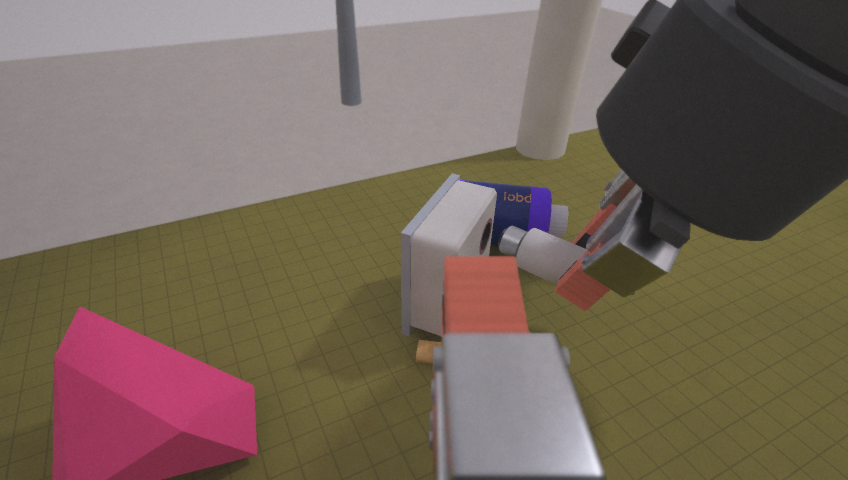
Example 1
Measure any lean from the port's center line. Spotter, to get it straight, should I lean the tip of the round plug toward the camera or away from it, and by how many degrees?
Toward the camera, 11°
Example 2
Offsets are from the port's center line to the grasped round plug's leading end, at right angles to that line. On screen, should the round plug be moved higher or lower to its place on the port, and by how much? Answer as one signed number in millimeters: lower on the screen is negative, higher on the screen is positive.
-2.0 mm
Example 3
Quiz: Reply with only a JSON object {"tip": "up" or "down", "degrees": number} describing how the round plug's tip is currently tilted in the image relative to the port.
{"tip": "up", "degrees": 9}
